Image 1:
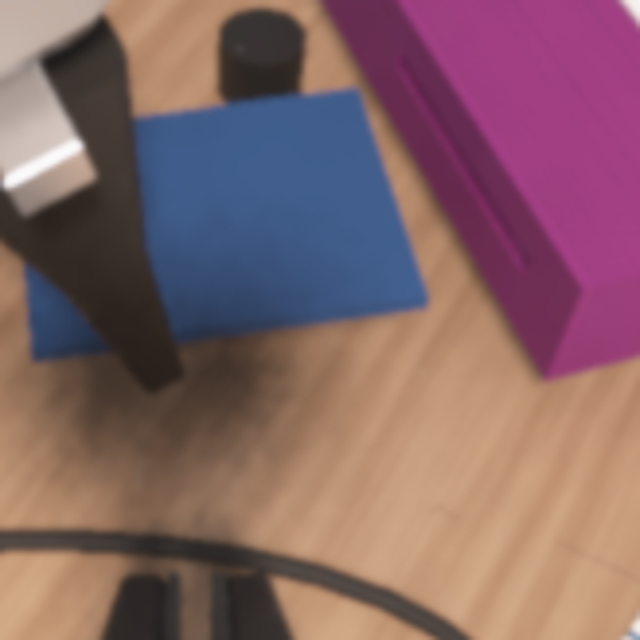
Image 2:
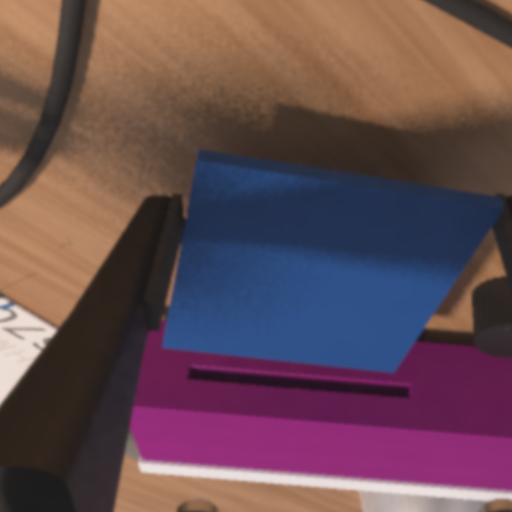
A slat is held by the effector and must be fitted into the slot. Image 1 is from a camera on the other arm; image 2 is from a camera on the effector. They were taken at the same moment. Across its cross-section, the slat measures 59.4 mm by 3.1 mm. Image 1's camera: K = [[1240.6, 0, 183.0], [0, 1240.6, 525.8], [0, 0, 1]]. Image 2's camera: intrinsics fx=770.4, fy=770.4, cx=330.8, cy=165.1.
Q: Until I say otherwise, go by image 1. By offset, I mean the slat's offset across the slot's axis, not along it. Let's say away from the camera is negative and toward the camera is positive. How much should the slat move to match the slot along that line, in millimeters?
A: -4.0 mm
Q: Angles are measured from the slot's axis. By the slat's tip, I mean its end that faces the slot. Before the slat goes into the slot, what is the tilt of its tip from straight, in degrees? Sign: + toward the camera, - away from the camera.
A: +9°
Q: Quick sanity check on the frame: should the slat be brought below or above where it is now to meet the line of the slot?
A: Above
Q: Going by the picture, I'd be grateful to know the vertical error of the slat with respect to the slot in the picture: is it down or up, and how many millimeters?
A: Down, 3.4 mm
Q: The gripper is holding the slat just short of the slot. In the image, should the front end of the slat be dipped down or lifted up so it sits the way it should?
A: up
